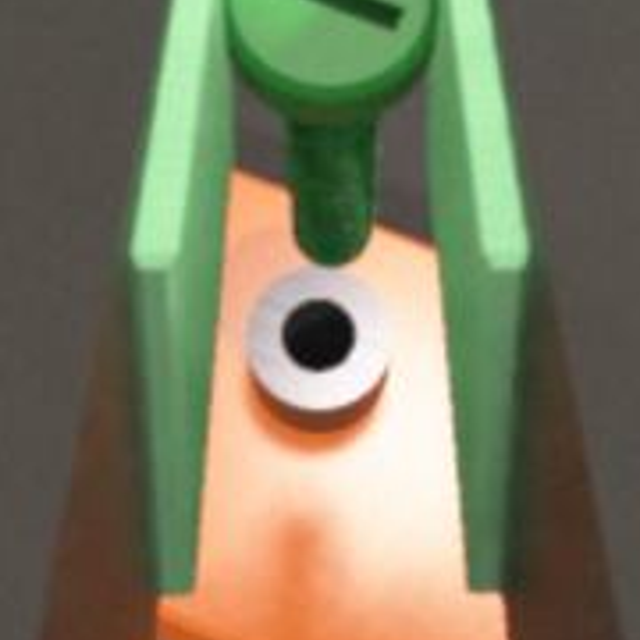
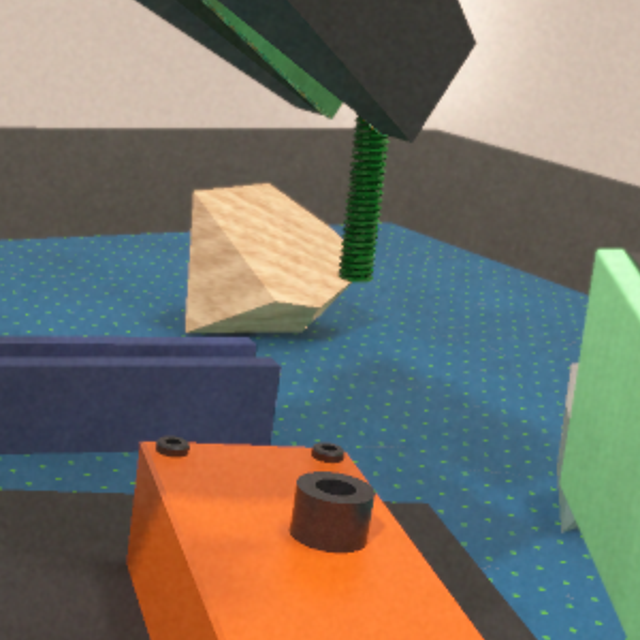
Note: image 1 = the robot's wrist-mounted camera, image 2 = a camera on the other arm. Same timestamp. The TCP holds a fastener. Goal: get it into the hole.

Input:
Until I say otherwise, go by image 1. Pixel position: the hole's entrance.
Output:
(318, 335)
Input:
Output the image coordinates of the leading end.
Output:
(332, 230)
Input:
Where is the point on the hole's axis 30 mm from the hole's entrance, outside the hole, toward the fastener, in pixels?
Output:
(315, 220)
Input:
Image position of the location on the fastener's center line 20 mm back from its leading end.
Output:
(331, 132)
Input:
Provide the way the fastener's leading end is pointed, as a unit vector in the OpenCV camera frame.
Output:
[-0.01, 0.45, 0.89]
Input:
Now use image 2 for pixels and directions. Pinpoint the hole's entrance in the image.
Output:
(335, 487)
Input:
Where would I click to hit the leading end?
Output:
(355, 278)
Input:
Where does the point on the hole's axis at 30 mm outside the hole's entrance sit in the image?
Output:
(361, 323)
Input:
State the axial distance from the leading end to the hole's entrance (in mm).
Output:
38.5
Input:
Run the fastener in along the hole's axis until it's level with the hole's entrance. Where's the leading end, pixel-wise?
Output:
(322, 493)
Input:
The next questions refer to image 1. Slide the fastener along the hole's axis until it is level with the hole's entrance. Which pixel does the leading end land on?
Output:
(332, 378)
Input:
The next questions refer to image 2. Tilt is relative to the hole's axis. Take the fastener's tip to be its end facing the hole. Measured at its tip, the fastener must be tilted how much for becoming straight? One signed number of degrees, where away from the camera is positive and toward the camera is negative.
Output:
-1.8°
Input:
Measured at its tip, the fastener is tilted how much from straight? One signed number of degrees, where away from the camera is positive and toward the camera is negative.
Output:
+1.8°
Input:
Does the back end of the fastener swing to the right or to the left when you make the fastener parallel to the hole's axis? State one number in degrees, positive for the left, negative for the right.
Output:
-2.2
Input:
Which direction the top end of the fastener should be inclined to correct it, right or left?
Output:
It should be inclined to the right.
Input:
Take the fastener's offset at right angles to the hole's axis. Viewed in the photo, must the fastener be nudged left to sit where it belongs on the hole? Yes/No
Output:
No
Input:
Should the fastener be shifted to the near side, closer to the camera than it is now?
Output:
No
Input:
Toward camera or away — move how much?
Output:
3.7 mm away from the camera.
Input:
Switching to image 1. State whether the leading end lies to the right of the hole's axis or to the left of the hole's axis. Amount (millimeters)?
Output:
1.2 mm right
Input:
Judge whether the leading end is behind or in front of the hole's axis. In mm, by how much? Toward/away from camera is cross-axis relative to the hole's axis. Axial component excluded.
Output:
4.1 mm in front
